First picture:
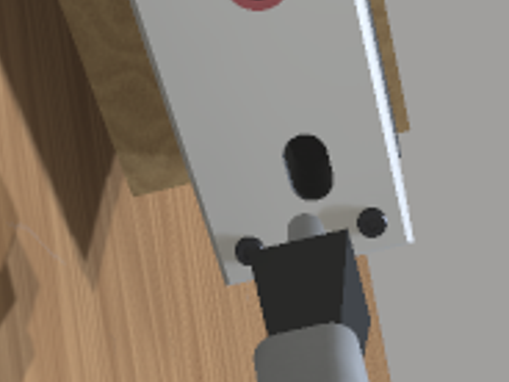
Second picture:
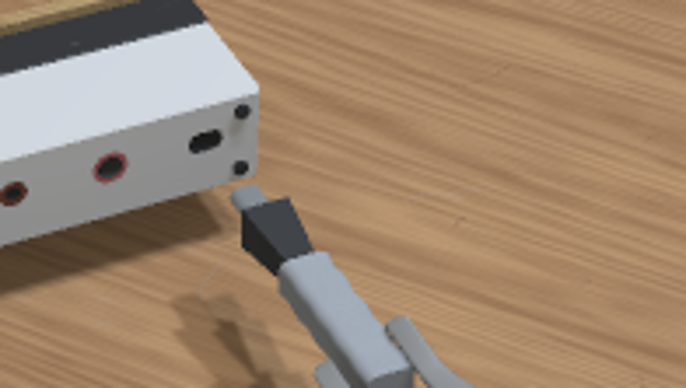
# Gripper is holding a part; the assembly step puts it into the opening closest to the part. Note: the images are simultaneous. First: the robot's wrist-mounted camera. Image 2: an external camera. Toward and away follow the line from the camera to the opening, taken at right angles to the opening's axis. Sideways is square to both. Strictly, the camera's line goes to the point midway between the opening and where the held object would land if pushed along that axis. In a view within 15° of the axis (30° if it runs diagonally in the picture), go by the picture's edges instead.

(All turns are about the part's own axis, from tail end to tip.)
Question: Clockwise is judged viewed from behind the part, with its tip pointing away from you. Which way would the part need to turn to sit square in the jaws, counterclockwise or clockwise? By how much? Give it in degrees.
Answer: counterclockwise, 24°
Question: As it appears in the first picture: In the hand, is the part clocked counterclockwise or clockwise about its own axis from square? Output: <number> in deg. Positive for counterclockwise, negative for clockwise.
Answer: -24
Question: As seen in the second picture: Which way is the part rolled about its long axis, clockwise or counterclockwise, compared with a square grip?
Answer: clockwise
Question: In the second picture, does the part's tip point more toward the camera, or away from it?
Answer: away
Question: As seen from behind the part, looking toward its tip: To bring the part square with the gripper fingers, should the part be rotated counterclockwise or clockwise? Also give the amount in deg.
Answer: counterclockwise, 24°
